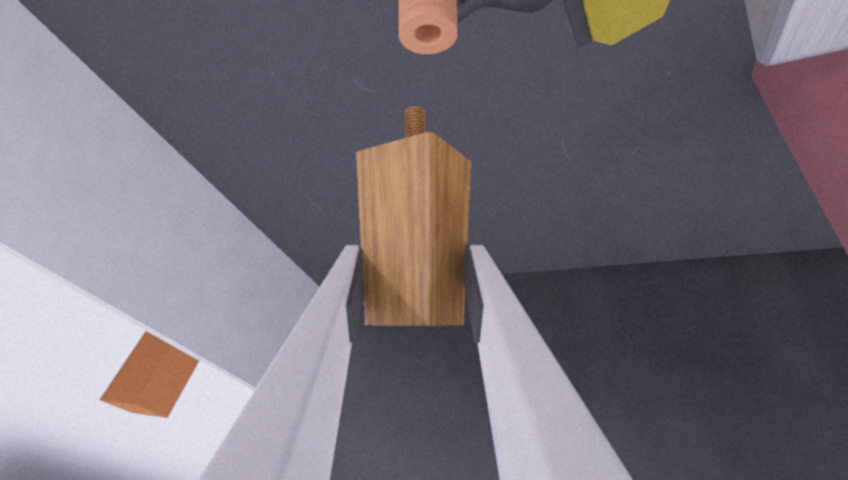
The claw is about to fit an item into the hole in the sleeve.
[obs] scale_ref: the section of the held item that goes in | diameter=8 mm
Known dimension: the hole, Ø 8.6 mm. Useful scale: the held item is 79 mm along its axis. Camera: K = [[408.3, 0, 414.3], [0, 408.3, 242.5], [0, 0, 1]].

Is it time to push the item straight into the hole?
No. Move the item 4.4 mm right and 28.9 mm towards the camera. Then slide it straight in.
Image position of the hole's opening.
[428, 35]
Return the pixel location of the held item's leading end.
[415, 111]
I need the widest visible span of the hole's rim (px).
27 px
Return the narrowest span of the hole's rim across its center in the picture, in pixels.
19 px
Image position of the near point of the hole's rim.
[428, 25]
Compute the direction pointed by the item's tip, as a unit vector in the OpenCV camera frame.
[0.00, -0.98, 0.19]
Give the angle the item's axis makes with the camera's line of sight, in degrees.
61°
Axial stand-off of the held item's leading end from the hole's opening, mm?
9.8 mm
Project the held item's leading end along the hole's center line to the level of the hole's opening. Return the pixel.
[415, 87]
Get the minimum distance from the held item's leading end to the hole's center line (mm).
29.2 mm
